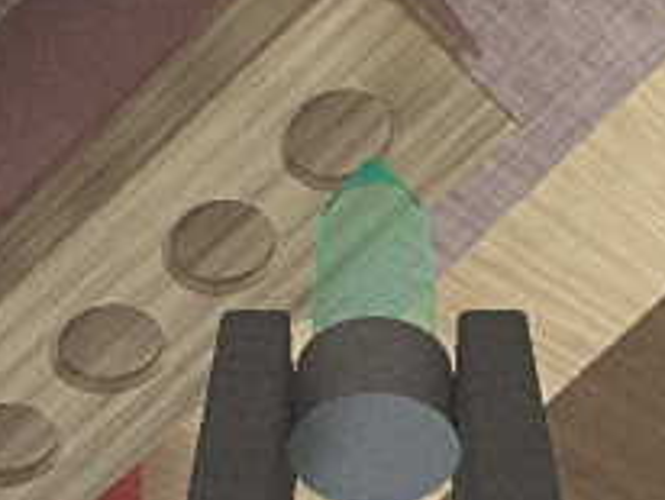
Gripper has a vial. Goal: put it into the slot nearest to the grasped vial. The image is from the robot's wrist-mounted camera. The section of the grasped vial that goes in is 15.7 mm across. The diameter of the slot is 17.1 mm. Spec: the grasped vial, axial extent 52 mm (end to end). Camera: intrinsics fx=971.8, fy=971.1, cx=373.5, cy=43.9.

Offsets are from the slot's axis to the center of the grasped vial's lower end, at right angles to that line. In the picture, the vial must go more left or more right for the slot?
More left

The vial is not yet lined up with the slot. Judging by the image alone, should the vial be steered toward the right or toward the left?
Toward the left

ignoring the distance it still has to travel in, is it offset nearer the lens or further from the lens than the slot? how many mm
further from the lens, 5 mm

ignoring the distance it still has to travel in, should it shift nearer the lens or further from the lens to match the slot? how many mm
nearer the lens, 5 mm

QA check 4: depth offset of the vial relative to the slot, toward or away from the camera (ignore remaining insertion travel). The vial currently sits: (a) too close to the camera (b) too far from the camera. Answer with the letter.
b

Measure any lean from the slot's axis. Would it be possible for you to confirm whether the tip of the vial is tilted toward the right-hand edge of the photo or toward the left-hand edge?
It is tilted toward the right-hand edge.

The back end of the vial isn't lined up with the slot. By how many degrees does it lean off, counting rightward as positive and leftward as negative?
-12°

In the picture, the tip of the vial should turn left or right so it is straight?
left
